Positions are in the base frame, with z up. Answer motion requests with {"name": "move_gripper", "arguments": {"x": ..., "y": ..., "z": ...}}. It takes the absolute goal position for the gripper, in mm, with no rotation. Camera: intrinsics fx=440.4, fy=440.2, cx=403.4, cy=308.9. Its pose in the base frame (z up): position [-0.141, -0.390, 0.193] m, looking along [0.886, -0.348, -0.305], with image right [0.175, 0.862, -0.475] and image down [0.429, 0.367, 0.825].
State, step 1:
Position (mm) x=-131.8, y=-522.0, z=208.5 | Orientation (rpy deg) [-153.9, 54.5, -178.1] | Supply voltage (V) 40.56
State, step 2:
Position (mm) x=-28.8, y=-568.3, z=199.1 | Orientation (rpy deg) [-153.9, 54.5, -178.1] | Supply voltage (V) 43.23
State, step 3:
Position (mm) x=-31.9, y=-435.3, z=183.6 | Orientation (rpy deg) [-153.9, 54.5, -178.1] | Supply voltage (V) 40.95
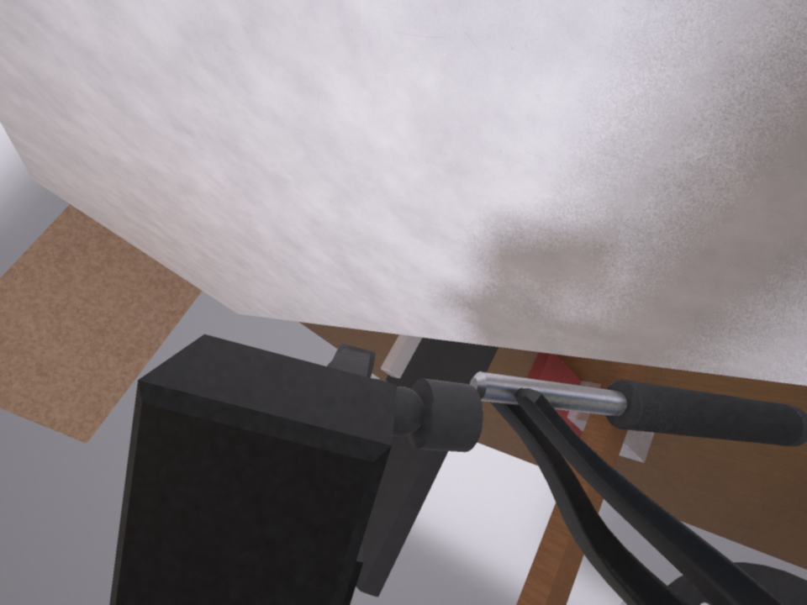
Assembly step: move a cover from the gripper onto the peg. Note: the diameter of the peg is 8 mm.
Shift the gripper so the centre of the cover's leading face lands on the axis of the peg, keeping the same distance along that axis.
{"name": "move_gripper", "arguments": {"x": -33.3, "y": -438.8, "z": 175.3}}

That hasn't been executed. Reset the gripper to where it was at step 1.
{"name": "move_gripper", "arguments": {"x": -131.8, "y": -522.0, "z": 208.5}}
